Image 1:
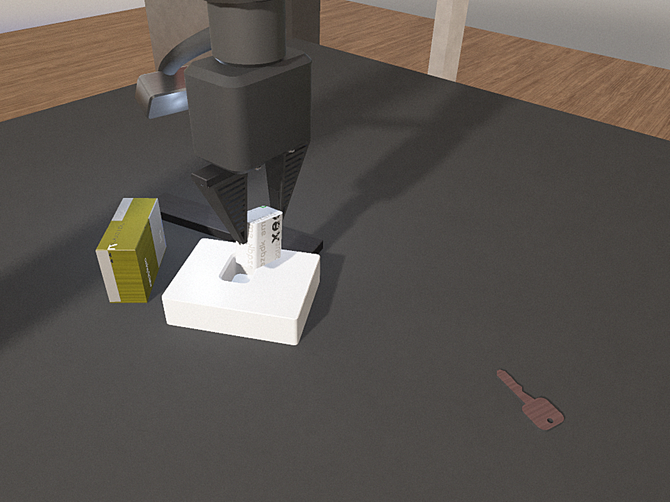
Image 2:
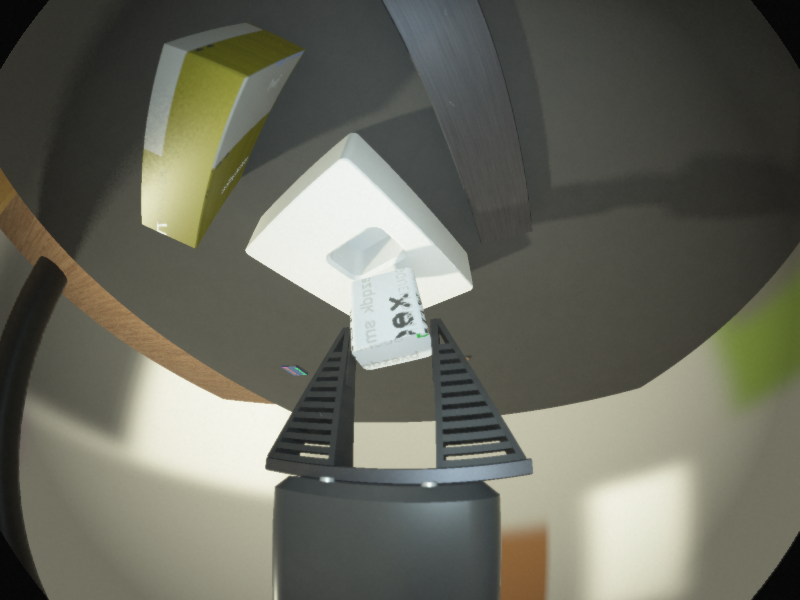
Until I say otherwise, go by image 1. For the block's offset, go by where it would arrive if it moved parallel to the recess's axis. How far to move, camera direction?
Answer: 5.4 mm away from the camera.
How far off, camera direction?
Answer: 5.4 mm too close to the camera.
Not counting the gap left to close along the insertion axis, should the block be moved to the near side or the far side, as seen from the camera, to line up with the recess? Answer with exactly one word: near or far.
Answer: far
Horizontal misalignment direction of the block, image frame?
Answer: right
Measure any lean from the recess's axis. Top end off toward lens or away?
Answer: away
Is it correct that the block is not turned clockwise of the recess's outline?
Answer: No
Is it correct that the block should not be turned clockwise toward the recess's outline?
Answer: Yes
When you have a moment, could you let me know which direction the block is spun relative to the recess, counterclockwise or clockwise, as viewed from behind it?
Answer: Clockwise
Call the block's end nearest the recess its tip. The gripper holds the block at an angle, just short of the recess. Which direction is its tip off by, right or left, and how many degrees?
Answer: Left, 4 degrees
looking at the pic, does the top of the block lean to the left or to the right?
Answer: right
